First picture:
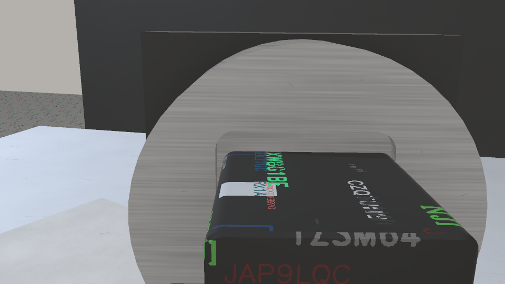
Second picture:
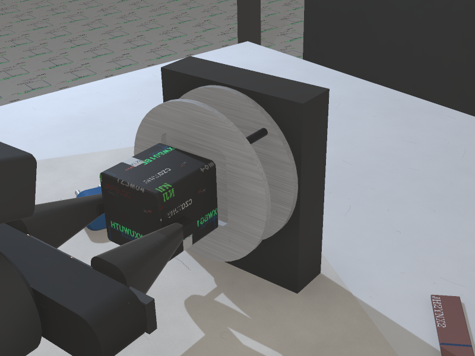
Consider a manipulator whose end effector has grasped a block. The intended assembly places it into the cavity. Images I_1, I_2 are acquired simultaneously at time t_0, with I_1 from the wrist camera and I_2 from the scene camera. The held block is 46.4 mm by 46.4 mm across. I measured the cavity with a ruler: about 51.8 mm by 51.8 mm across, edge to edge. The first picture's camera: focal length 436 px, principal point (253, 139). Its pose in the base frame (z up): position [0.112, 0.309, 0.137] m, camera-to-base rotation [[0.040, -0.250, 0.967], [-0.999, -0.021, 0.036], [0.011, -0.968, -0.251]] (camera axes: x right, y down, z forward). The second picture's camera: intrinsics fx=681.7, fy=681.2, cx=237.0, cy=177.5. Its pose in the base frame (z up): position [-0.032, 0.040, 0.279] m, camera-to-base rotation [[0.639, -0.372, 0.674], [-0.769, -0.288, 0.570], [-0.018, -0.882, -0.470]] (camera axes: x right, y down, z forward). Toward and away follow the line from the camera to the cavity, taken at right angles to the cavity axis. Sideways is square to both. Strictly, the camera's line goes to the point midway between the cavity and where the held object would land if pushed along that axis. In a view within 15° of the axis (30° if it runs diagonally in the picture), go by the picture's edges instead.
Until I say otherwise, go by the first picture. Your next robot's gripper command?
It's lined up and straight, so slide it straight in.
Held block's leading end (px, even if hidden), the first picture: (304, 228)
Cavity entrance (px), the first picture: (302, 215)
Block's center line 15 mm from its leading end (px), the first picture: (311, 255)
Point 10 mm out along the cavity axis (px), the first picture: (306, 231)
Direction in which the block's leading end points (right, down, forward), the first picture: [0.00, -0.26, 0.97]
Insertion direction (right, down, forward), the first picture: [0.01, -0.25, 0.97]
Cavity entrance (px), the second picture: (194, 179)
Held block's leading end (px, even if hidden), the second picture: (188, 185)
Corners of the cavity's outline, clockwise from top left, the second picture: (160, 130), (225, 152), (228, 228), (166, 203)
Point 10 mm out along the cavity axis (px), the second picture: (183, 185)
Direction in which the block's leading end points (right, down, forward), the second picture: [0.61, -0.39, 0.69]
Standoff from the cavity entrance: 5.4 mm
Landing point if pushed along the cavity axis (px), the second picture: (194, 181)
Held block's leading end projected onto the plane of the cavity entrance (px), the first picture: (302, 220)
